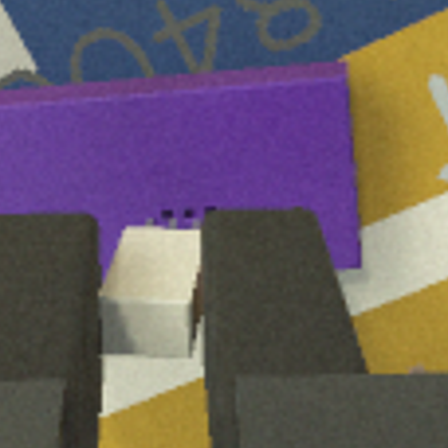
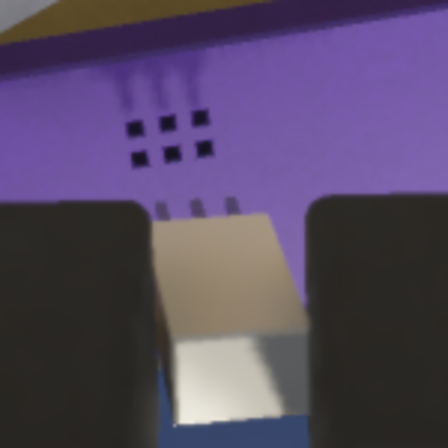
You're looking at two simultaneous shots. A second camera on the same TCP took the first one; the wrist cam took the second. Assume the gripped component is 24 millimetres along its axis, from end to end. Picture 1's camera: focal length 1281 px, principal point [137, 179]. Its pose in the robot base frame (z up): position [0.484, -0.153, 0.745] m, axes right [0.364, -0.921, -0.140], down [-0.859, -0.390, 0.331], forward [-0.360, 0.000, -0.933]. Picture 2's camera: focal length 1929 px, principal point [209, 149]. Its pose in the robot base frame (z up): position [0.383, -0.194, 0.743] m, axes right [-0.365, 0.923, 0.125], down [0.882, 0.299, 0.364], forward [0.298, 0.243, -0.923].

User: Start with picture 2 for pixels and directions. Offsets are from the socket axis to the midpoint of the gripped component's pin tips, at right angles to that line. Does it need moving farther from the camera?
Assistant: No.
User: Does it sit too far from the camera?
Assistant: Yes.
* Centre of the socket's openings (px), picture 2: [169, 139]
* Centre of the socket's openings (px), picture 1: [190, 224]
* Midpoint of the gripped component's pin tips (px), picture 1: [174, 232]
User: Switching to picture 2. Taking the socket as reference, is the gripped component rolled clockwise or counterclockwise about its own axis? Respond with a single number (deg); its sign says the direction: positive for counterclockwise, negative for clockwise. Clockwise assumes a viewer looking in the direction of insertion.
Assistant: -6
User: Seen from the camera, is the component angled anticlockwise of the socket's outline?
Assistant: No
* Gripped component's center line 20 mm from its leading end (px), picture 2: [233, 345]
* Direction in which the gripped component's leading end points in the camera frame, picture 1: [0.14, -0.33, 0.93]
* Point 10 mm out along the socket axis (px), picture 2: [184, 188]
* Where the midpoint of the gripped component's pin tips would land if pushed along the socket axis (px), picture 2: [181, 170]
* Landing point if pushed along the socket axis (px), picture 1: [183, 202]
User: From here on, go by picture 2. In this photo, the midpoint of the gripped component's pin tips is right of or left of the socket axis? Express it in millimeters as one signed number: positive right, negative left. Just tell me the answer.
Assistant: 0.1
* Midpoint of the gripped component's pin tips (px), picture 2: [195, 220]
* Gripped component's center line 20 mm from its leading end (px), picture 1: [150, 309]
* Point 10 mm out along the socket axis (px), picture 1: [181, 257]
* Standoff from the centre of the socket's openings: 9.6 mm
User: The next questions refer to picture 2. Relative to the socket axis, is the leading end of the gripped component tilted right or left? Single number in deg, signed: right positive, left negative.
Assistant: 0
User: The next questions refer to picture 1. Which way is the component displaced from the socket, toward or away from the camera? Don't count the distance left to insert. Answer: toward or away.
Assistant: toward
